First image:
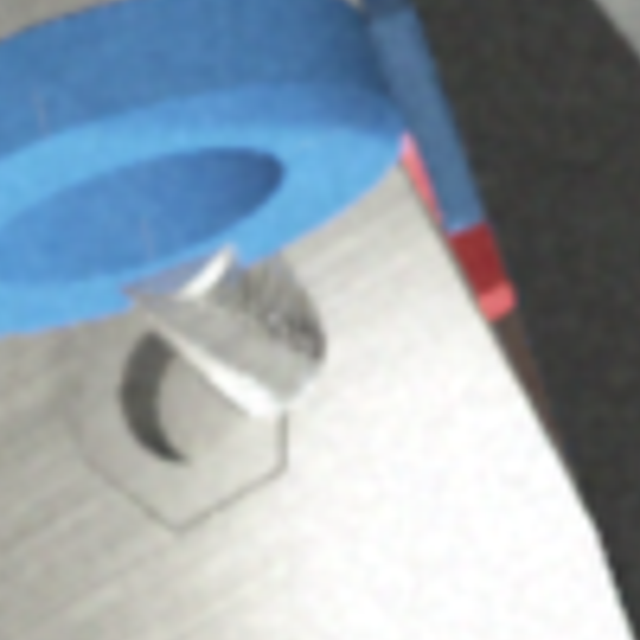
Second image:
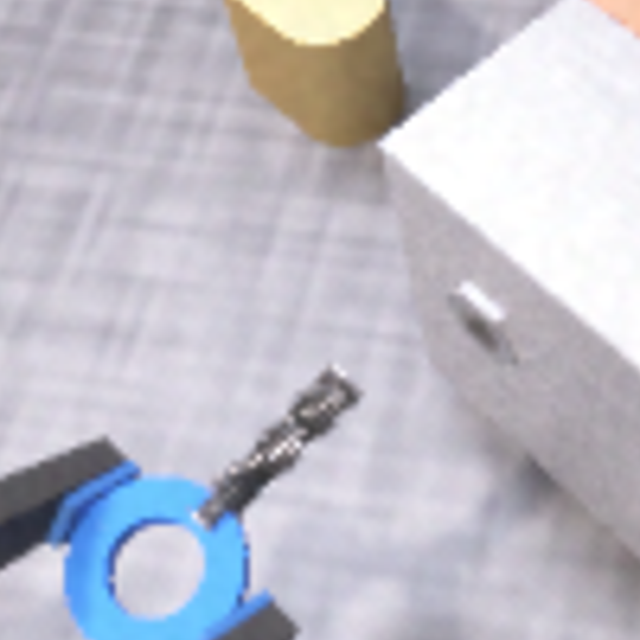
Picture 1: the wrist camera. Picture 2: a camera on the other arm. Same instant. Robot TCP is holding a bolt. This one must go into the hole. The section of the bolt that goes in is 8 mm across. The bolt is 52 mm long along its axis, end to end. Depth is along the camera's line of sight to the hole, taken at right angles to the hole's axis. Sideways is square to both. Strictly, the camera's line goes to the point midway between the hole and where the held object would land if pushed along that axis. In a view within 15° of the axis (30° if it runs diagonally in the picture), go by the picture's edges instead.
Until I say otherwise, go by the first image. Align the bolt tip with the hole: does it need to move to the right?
No
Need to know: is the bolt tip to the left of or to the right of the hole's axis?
Right
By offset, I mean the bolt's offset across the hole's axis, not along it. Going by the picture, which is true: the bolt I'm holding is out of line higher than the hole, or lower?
higher
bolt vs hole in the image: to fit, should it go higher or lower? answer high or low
low
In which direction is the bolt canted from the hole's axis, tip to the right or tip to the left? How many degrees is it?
Right, 4.8°
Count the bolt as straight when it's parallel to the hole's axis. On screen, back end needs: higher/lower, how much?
Lower, 7.9°
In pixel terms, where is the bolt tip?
(264, 346)
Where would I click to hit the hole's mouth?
(180, 391)
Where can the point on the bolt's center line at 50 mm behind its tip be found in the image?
(62, 92)
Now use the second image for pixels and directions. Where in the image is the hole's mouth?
(480, 330)
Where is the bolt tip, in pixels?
(347, 379)
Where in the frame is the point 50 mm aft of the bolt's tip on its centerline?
(101, 627)
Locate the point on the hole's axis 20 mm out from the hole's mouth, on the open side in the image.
(384, 414)
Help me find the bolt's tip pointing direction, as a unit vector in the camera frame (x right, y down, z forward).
[0.69, -0.67, 0.26]
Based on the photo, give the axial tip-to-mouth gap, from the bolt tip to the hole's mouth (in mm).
20.5 mm
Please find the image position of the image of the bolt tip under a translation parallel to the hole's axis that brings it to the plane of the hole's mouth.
(446, 295)
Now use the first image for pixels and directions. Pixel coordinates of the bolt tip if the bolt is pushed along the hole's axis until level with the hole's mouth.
(289, 364)
